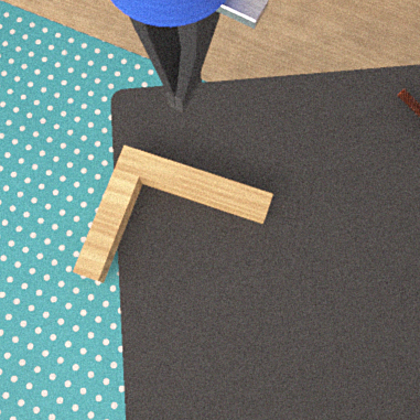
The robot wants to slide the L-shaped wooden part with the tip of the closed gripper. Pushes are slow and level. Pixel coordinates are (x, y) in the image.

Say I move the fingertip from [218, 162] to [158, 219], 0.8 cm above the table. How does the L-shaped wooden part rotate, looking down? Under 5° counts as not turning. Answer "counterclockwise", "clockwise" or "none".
clockwise
